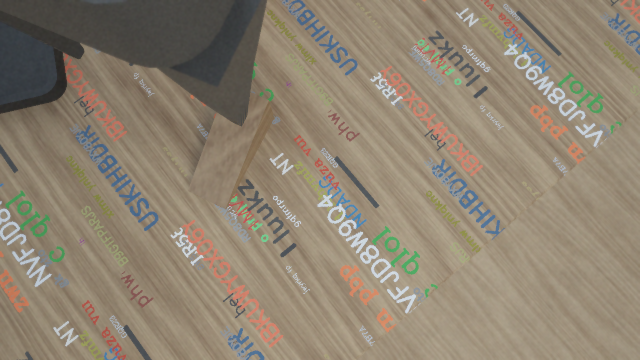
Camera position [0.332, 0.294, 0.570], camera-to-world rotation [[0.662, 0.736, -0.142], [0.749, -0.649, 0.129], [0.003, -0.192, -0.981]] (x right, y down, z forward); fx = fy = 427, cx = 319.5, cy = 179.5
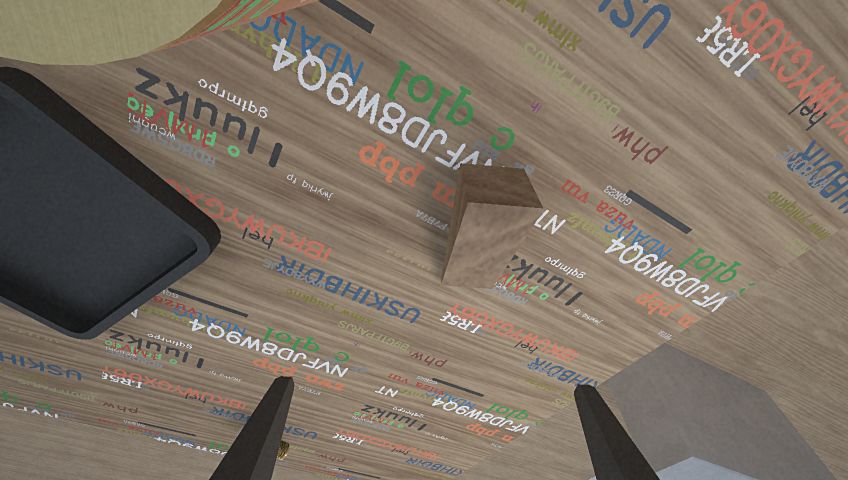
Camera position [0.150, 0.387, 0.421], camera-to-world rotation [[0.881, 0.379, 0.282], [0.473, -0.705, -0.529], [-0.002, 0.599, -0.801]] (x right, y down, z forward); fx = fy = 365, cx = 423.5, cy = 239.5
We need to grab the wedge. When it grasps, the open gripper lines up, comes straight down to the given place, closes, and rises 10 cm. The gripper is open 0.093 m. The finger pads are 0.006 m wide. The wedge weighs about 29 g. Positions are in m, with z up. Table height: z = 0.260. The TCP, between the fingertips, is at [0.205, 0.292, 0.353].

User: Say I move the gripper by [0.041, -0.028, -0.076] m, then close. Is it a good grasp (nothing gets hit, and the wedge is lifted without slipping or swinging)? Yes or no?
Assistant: No
